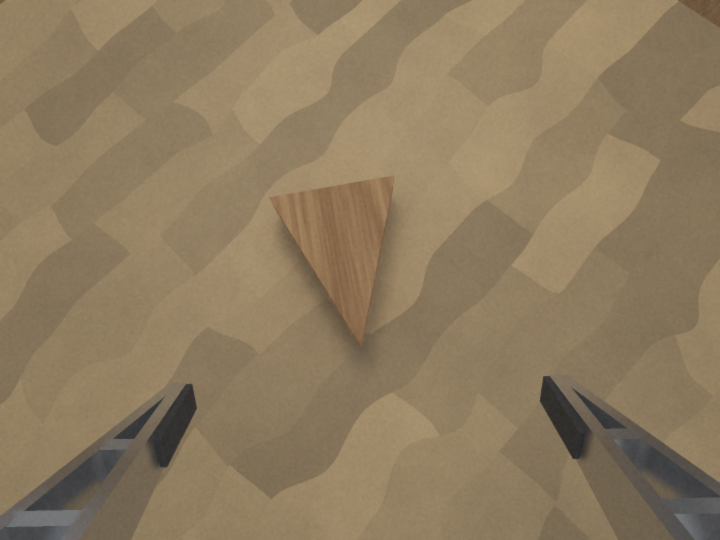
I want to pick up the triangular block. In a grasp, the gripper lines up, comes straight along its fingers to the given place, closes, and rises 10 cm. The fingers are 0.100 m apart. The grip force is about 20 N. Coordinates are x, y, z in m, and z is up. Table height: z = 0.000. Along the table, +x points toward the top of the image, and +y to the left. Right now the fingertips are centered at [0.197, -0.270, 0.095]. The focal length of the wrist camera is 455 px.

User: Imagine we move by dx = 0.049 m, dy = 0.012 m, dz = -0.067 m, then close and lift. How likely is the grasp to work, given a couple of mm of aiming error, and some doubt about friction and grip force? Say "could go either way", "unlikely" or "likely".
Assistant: unlikely

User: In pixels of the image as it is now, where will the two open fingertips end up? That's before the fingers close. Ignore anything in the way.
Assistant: [231, 279] and [450, 274]

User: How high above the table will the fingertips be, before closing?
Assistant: 0.028 m

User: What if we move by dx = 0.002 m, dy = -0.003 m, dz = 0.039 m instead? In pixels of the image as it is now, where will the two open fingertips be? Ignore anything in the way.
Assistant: [137, 395] and [624, 384]

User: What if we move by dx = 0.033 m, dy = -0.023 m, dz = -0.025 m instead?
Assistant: [291, 298] and [570, 291]

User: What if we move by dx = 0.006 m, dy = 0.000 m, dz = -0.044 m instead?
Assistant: [238, 375] and [496, 369]

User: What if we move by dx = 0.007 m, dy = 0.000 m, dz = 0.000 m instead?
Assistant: [197, 370] and [538, 362]

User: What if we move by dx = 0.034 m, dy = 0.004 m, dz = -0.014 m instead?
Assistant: [207, 288] and [504, 281]

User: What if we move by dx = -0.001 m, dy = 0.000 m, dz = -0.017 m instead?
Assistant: [214, 396] and [521, 389]

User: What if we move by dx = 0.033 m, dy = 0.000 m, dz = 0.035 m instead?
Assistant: [150, 252] and [585, 241]

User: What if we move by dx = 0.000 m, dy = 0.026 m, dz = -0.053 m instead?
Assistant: [180, 390] and [427, 384]
